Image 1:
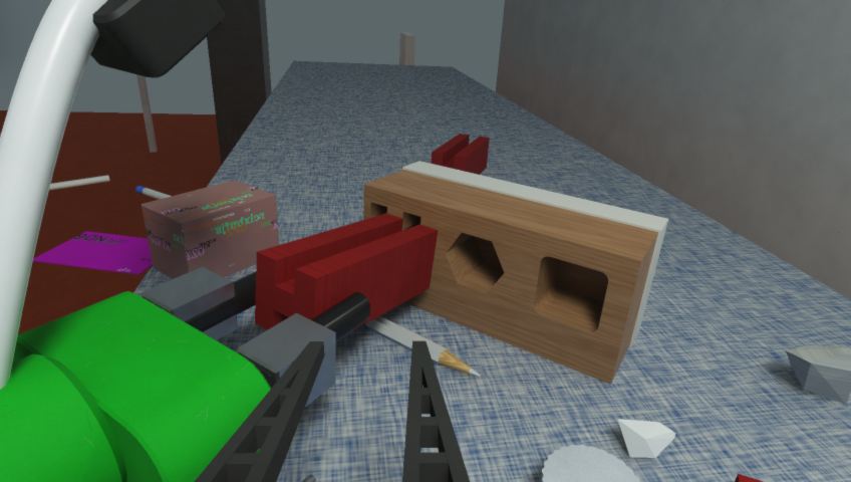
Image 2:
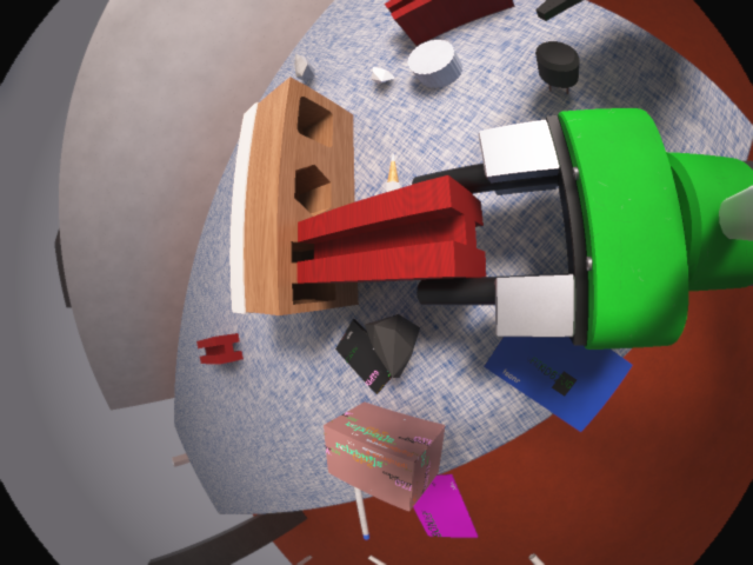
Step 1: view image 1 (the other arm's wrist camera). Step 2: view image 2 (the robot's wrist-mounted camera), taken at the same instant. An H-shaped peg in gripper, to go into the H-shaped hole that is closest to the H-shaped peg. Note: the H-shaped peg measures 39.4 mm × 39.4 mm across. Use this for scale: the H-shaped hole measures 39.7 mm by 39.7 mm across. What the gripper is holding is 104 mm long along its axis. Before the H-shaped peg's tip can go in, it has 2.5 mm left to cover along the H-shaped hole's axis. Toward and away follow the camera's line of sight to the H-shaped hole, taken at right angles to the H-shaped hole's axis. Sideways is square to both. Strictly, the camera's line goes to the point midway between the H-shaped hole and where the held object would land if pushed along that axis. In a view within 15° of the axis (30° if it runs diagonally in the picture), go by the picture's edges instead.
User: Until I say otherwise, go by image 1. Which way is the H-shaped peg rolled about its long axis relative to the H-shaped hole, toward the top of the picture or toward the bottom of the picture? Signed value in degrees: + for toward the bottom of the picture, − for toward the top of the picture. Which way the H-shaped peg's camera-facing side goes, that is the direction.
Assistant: 1
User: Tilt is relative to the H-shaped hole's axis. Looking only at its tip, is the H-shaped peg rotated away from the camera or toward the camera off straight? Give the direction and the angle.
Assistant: Away from the camera, 4°
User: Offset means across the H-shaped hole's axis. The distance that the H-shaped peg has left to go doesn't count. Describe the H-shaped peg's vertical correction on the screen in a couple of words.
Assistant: Move it up
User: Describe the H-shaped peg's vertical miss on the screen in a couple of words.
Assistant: Too far down
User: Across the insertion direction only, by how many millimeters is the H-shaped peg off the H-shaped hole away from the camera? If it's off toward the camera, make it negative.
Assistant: -7 mm
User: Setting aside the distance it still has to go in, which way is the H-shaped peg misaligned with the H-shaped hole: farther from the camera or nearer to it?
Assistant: Nearer
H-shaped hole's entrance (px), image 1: [394, 237]
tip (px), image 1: [407, 250]
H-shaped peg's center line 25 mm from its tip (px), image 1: [384, 260]
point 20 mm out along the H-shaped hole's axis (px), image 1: [375, 247]
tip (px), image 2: [321, 254]
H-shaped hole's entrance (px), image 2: [314, 272]
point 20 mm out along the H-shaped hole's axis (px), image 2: [336, 271]
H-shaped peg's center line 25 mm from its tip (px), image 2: [346, 249]
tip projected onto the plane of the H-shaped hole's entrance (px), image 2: [319, 254]
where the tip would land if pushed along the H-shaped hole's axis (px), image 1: [410, 249]
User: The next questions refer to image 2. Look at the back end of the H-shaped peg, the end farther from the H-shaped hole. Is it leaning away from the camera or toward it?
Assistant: Toward it
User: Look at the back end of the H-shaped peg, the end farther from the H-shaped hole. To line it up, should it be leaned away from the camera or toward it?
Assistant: Away
